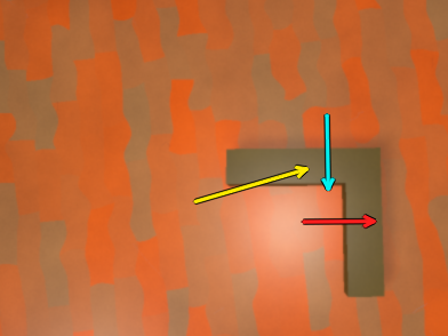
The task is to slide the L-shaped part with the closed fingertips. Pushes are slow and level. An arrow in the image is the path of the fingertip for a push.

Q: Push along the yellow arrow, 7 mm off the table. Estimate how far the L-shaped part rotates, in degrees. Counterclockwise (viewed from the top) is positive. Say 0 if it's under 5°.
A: -22
